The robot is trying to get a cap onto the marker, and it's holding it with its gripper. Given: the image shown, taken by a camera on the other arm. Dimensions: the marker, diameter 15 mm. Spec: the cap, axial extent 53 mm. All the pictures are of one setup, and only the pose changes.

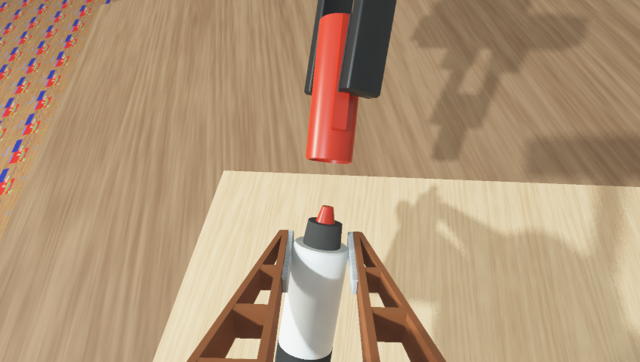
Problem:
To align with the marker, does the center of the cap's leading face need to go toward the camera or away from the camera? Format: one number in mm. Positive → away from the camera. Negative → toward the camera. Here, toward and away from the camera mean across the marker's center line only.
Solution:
+1.4
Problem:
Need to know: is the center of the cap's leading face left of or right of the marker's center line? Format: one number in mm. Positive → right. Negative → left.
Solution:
-2.5
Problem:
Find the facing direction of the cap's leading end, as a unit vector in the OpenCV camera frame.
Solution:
[-0.10, 0.99, -0.02]

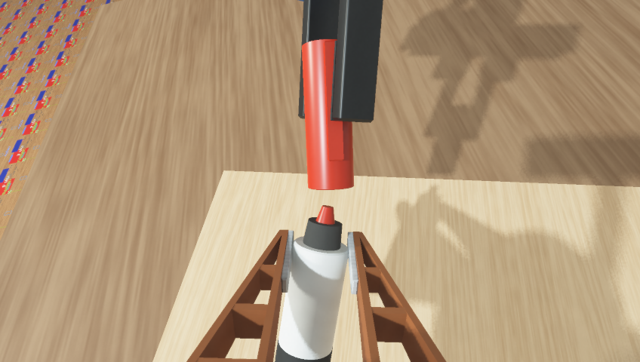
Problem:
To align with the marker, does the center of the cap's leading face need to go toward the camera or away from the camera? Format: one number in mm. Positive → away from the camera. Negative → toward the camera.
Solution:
+0.2
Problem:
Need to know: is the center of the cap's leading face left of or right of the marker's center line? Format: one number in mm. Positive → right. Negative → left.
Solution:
0.0
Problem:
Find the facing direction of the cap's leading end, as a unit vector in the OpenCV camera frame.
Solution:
[0.04, 0.99, 0.10]

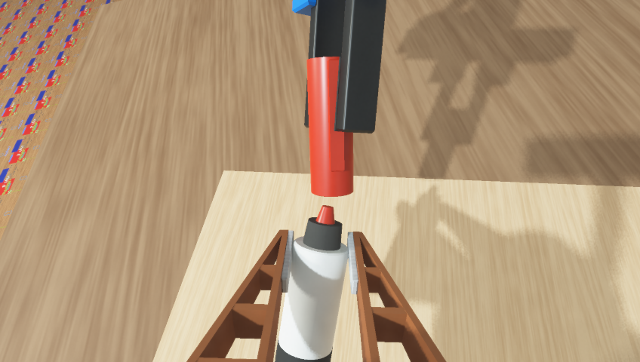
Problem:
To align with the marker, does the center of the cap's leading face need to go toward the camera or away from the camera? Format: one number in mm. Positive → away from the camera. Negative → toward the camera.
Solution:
-11.2
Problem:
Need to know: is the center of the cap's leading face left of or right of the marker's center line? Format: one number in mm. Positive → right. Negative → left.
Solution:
+0.8
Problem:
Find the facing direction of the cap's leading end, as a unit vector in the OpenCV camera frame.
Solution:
[0.03, 0.98, 0.21]
